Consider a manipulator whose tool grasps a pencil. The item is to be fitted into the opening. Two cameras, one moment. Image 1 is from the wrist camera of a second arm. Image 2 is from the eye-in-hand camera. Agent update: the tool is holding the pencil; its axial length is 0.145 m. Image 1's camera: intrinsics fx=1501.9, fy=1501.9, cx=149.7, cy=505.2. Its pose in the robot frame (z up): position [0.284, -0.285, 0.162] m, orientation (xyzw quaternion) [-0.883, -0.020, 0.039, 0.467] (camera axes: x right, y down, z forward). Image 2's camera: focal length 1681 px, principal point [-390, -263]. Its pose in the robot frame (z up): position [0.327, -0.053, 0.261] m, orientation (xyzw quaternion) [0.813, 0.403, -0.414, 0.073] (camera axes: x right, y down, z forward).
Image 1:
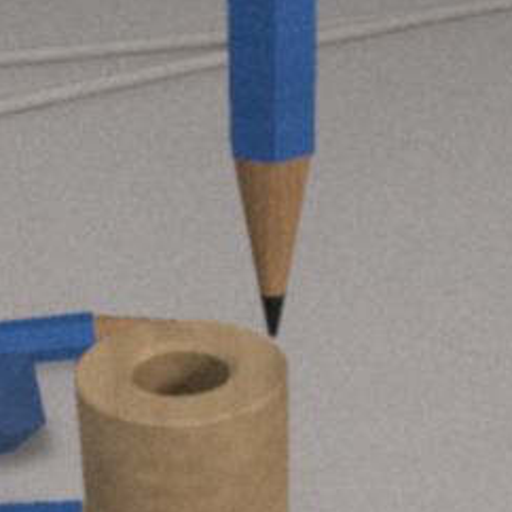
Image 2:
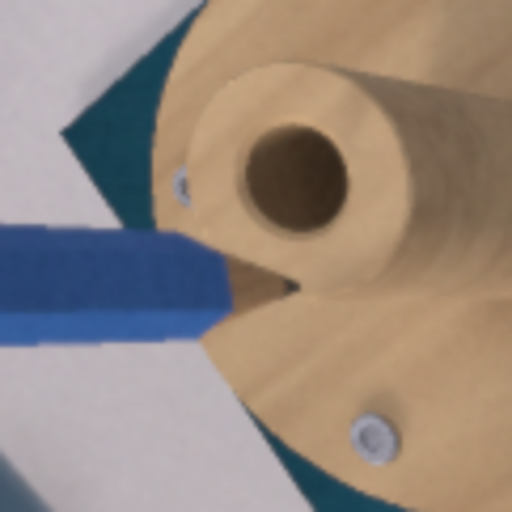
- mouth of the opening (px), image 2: [292, 177]
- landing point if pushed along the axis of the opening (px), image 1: [273, 382]
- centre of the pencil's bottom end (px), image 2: [296, 286]
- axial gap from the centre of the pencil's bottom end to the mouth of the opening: 6 mm
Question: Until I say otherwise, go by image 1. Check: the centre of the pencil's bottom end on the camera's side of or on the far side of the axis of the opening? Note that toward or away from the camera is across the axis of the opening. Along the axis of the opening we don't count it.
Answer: camera's side
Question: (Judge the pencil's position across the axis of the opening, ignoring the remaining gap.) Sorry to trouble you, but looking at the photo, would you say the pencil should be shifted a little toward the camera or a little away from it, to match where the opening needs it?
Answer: away
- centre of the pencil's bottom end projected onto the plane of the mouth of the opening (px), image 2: [324, 286]
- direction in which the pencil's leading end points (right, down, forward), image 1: [0.05, 0.83, 0.56]
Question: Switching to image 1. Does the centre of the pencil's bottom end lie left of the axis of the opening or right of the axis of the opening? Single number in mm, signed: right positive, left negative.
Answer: 11
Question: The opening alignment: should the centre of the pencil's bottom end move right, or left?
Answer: left
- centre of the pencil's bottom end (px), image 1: [272, 335]
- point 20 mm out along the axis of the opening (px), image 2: [201, 168]
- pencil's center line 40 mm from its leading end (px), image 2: [90, 284]
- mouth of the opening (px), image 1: [180, 367]
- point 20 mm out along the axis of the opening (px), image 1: [173, 212]
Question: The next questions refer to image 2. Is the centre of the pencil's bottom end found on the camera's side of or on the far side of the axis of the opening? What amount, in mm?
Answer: camera's side, 3 mm
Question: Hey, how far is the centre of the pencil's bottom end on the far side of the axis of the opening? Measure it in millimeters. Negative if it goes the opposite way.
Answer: -3
